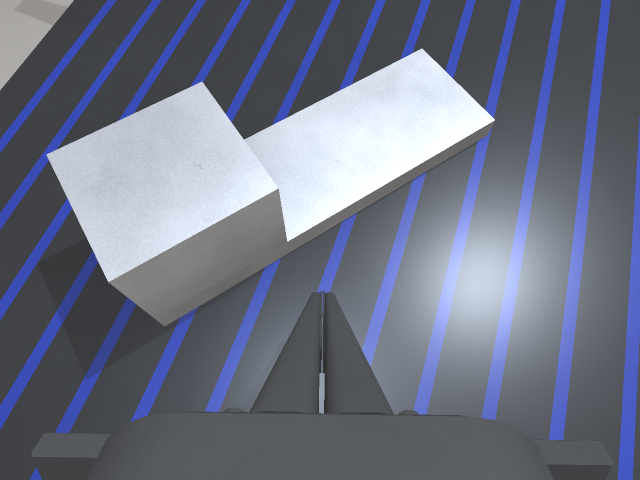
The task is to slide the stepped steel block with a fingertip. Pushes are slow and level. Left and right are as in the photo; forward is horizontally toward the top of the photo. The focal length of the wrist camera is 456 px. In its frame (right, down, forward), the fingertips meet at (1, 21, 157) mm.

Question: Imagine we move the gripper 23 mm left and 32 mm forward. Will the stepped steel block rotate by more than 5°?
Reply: No

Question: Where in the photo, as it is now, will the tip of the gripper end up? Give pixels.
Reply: (261, 218)

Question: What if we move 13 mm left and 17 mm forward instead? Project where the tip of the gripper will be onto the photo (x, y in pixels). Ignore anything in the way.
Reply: (285, 255)

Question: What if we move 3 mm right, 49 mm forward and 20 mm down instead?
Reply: (329, 203)

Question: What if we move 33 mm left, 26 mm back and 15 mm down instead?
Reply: (227, 385)
